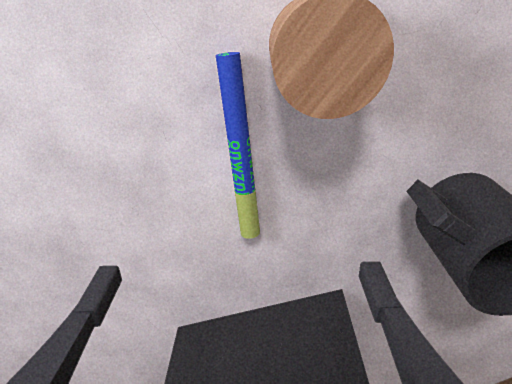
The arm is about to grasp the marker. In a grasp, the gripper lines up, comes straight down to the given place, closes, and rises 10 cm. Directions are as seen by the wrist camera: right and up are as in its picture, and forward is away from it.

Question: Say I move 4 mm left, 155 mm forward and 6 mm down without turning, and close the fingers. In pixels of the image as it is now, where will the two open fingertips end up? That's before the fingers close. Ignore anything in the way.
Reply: (184, 239) and (303, 237)

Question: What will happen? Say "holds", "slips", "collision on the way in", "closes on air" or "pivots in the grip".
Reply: closes on air
